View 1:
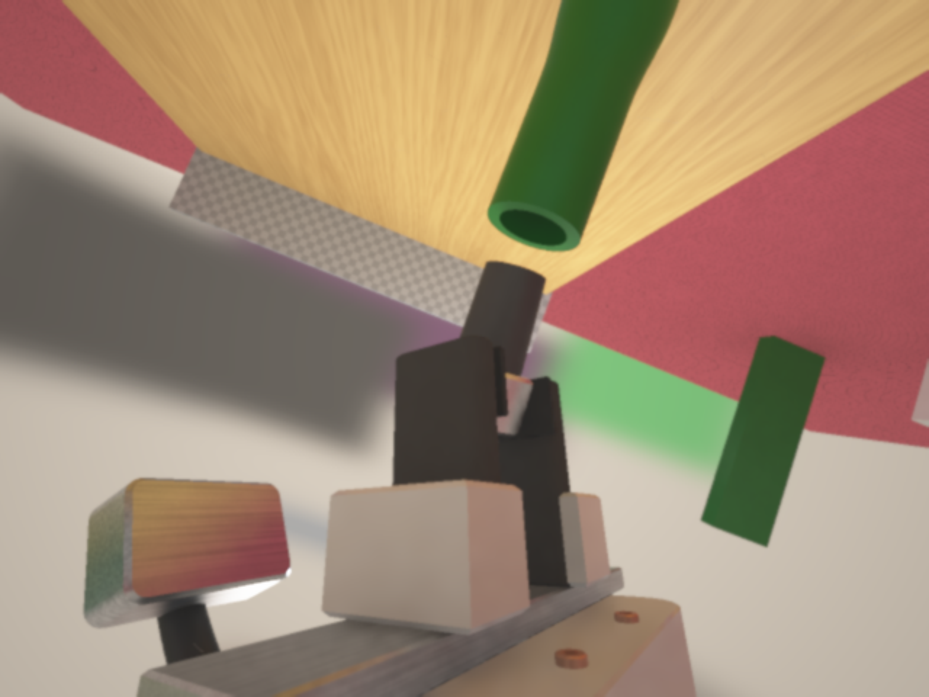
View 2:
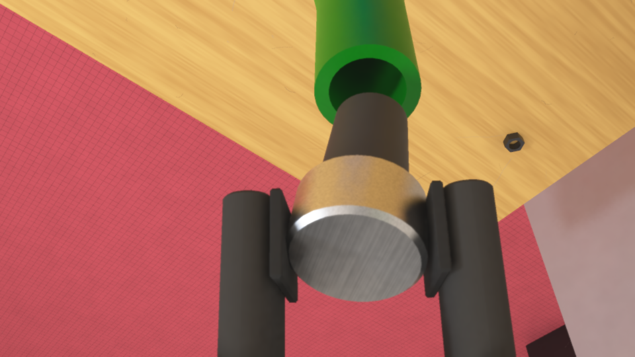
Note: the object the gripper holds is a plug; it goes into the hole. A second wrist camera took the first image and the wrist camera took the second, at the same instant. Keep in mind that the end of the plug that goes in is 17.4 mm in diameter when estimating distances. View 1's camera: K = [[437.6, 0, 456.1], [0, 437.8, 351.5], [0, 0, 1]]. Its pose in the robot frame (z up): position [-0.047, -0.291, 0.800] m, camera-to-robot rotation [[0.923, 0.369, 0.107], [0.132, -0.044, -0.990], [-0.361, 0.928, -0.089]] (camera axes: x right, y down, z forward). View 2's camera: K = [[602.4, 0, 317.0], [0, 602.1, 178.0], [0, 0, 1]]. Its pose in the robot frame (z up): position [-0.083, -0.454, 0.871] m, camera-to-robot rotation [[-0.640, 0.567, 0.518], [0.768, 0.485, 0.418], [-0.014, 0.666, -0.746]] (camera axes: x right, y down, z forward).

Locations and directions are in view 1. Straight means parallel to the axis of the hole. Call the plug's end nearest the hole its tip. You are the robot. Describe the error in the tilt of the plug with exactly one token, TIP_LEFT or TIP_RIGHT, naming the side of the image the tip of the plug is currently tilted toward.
TIP_LEFT
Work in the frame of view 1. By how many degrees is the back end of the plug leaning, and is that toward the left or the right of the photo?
4°, toward the right.
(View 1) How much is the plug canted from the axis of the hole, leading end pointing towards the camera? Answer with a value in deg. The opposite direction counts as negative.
6
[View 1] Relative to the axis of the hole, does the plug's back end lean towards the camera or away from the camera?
away
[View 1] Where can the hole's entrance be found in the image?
(532, 228)
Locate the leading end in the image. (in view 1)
(515, 271)
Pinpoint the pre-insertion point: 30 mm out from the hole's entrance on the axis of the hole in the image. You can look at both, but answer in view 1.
(490, 338)
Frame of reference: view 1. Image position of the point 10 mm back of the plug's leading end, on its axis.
(504, 309)
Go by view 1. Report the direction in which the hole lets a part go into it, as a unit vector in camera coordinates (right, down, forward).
[0.36, -0.93, 0.09]
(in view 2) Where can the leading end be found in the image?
(371, 123)
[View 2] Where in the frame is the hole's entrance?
(367, 92)
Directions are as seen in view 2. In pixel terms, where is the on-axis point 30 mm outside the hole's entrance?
(375, 178)
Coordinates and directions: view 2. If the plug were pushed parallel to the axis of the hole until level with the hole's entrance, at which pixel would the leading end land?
(368, 92)
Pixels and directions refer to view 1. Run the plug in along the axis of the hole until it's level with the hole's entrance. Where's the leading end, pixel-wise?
(532, 228)
